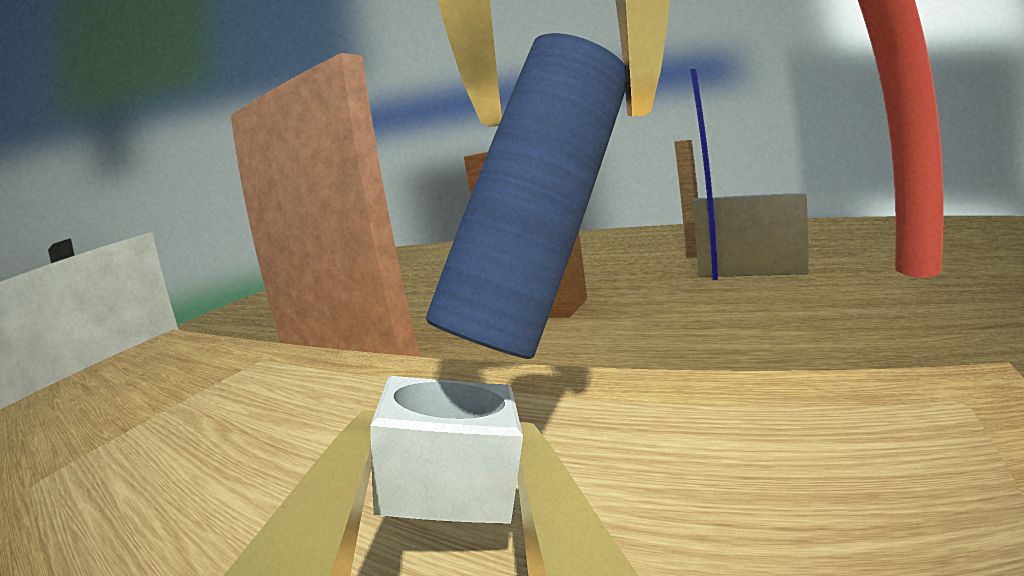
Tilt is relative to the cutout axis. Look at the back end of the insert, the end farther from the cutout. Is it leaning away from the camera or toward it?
Away
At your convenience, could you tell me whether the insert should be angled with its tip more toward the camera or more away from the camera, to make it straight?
Away
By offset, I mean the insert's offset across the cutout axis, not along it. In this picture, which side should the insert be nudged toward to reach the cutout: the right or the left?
It should be nudged toward the left.
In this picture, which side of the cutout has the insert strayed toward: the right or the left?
It has strayed toward the right.
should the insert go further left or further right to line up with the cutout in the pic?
further left
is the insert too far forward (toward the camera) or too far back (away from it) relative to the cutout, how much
too far forward, 2 mm
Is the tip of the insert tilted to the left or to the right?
The tip is tilted to the left.
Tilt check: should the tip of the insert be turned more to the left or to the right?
right
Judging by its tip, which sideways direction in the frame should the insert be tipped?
Right
